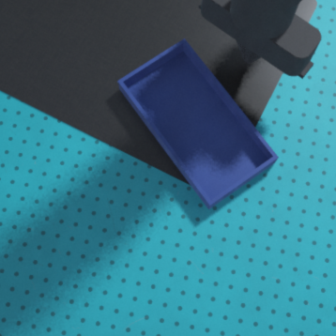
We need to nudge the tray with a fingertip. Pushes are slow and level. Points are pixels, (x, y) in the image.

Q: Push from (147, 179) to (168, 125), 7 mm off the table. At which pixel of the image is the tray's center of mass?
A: (196, 123)

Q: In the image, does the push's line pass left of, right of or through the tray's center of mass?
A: Left of it

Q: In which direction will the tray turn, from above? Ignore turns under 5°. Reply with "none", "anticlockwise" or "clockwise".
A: clockwise
